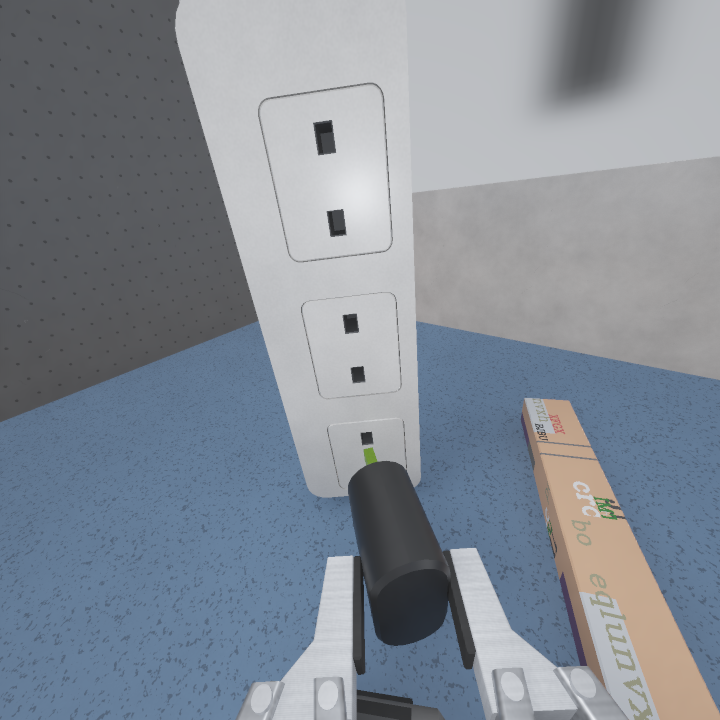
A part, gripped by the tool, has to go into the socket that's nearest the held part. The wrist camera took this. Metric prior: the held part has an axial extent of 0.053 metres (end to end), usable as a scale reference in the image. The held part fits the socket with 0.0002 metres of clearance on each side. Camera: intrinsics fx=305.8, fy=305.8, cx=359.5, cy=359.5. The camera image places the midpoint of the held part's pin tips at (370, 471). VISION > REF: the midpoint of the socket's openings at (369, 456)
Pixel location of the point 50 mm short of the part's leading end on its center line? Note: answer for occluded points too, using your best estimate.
(409, 599)

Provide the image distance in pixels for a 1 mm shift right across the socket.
2.1

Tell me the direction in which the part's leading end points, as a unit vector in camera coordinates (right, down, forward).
[-0.21, -0.45, 0.87]

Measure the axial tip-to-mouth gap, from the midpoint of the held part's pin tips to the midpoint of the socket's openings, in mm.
9.6 mm

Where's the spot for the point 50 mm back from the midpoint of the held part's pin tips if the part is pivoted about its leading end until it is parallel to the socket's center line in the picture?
(376, 604)

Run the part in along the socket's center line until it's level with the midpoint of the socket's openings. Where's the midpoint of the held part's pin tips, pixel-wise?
(369, 454)

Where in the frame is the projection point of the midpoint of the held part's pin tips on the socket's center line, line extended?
(370, 472)

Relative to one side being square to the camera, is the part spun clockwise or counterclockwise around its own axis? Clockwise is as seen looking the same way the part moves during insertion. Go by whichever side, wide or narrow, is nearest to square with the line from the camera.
clockwise

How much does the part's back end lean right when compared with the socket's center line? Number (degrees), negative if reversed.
11.4

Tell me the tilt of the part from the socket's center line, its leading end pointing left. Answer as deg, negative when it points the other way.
11.4

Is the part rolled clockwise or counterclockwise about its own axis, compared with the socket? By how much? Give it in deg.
clockwise, 1.3°
